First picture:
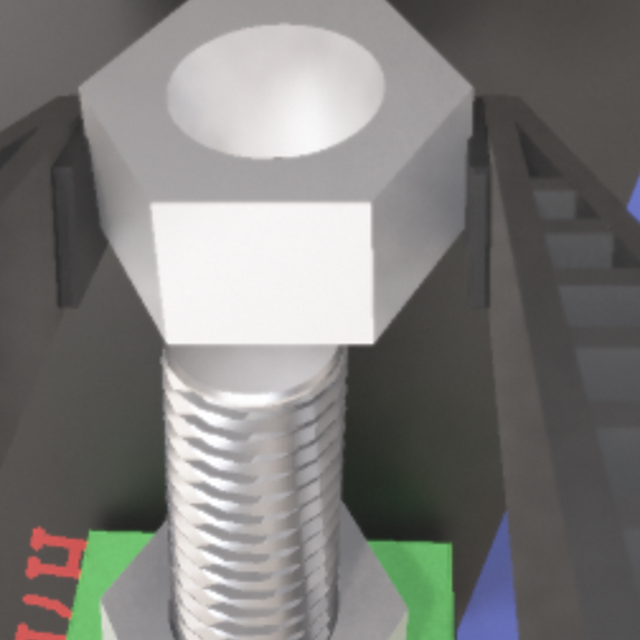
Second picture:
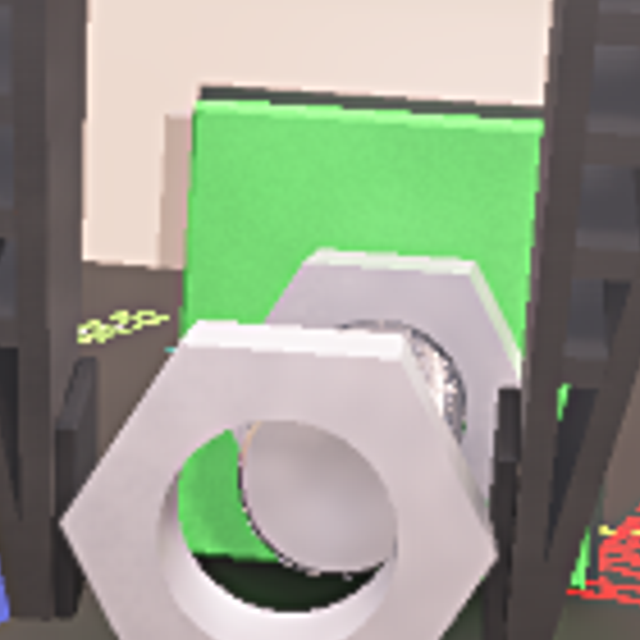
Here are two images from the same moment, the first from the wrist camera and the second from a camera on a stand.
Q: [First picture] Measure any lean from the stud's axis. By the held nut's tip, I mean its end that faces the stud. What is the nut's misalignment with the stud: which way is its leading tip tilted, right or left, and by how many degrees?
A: Right, 3 degrees
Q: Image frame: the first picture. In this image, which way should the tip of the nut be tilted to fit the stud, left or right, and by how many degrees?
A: Left, 3 degrees
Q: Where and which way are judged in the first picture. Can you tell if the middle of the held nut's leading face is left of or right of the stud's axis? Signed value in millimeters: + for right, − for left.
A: 2.8
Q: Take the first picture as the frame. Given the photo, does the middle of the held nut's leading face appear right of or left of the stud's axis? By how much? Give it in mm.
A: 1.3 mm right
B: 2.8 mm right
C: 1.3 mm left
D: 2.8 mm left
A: B
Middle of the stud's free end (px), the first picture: (254, 326)
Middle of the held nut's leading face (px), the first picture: (283, 223)
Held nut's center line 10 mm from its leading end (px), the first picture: (279, 145)
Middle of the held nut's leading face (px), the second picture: (289, 502)
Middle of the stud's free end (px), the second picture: (336, 479)
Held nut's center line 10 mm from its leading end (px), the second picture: (282, 523)
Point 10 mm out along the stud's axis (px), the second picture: (326, 498)
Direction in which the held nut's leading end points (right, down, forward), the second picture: [0.08, -0.11, 0.99]
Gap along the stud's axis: 14.7 mm
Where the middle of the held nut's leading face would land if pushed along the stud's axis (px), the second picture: (307, 475)
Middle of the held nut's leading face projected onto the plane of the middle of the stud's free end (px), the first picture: (282, 329)
